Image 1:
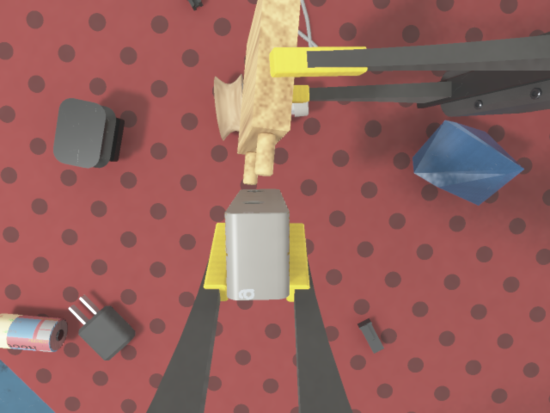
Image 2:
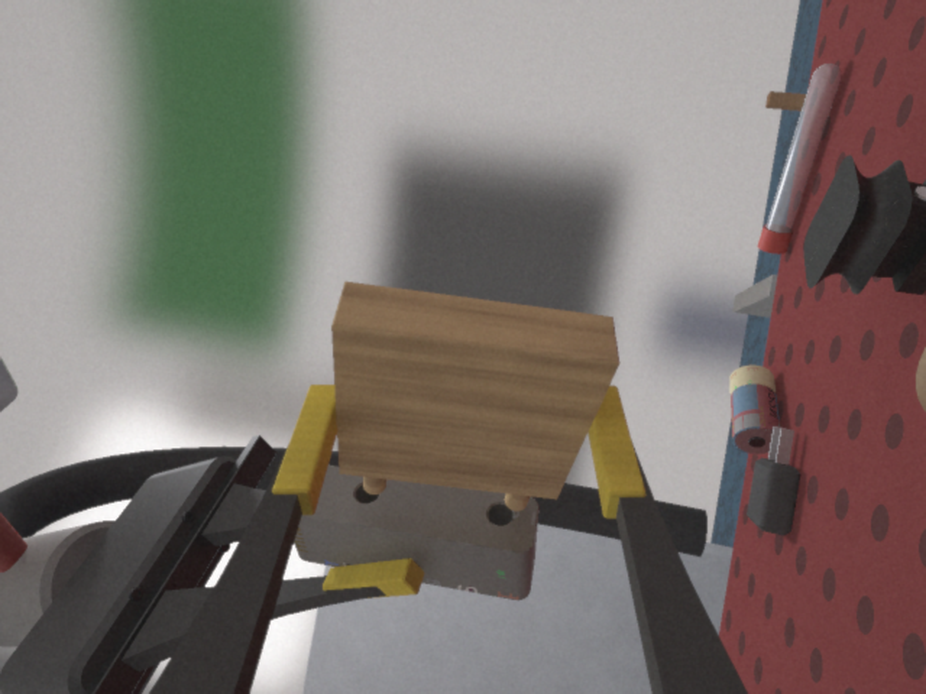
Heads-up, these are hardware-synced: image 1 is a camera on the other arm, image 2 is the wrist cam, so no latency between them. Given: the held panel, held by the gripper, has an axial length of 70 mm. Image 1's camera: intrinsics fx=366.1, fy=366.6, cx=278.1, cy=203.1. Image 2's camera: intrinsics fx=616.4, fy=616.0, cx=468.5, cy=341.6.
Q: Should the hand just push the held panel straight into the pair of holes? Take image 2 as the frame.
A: Not yet. Tilt the held panel's back end 8° to the left and 8° away from the viewer, pivoting on its leading end. Turn it 9° clockwise, as seen from its back end. Move the held panel 4 mm to the left and 2 mm away from the viewer. Then slide it straight in.
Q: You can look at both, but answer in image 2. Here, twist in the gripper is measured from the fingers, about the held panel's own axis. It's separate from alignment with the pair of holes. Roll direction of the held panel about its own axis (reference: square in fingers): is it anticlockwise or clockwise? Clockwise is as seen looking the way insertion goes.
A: clockwise
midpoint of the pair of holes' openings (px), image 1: (254, 196)
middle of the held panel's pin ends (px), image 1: (255, 180)
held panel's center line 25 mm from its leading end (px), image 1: (261, 120)
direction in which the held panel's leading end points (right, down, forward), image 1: [-0.08, 1.00, -0.05]
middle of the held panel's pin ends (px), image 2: (445, 493)
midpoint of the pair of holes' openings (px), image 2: (432, 502)
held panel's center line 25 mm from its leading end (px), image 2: (455, 444)
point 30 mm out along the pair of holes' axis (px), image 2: (424, 432)
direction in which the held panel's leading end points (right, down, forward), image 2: [-0.12, 0.68, 0.73]
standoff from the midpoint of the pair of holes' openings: 6 mm
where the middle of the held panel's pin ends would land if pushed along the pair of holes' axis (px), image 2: (446, 506)
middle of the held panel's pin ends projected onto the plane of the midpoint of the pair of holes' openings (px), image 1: (256, 194)
